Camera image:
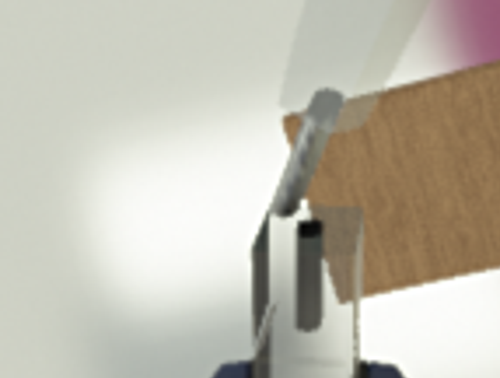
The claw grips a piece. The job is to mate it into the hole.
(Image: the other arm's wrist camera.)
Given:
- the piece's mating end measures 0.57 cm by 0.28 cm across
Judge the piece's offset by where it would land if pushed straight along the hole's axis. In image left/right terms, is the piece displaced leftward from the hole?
Yes
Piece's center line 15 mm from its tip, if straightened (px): (281, 98)
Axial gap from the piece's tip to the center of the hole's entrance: 2 mm
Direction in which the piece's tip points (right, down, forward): [-0.36, 0.85, 0.38]
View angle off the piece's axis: 69°
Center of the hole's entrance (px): (309, 227)

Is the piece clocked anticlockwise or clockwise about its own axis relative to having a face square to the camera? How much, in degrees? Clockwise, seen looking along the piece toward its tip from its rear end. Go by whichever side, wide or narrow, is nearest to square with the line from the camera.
Can't tell exactly from this view: somewhere between 43° clockwise and 6° clockwise. A closer look or another angle would help.

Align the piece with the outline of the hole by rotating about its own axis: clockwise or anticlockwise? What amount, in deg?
Hard to tell from this view: probably between 3° anticlockwise and 40° anticlockwise. A closer look or another angle would help.
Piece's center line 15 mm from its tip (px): (325, 106)
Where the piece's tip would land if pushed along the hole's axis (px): (282, 226)
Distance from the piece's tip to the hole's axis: 4 mm
